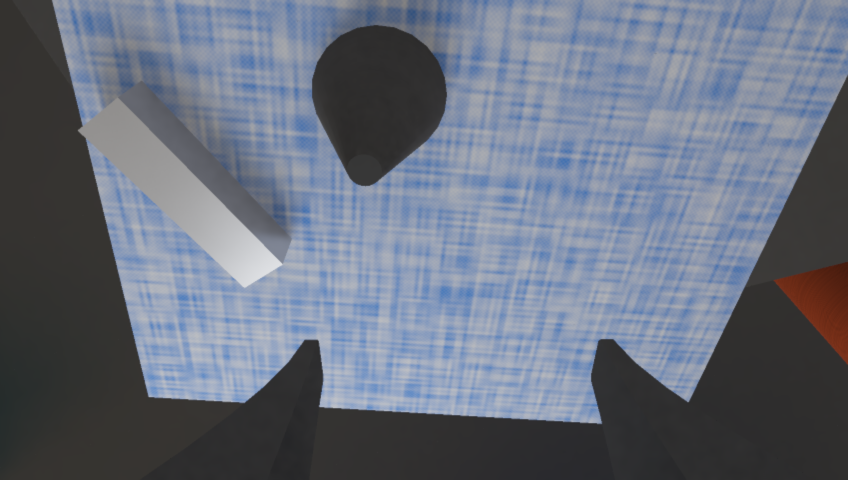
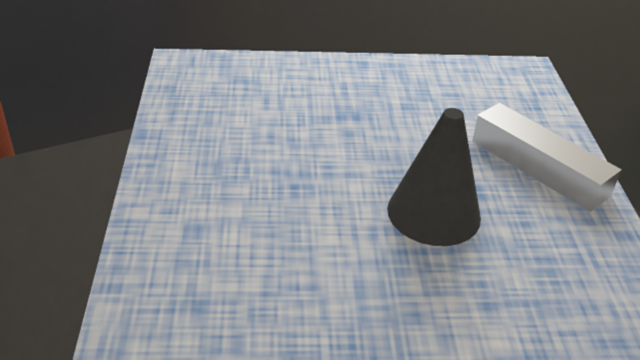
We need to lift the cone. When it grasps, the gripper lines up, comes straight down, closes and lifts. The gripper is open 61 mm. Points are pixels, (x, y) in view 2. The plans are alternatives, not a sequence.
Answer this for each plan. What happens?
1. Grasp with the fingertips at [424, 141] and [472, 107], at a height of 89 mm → It's held firmly, and lifts cleanly.
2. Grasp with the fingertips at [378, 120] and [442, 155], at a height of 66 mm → A finger hits the cone on the way in.
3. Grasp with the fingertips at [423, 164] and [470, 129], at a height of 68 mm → It's held firmly, and lifts cleanly.
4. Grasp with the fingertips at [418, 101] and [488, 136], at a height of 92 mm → It's held firmly, and lifts cleanly.
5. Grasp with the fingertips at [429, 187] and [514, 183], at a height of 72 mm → The fingers miss it, and close on air.
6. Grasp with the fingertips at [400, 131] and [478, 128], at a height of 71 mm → It slips out of the fingers as they lift.
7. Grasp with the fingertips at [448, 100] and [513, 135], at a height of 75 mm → The fingers miss it, and close on air.
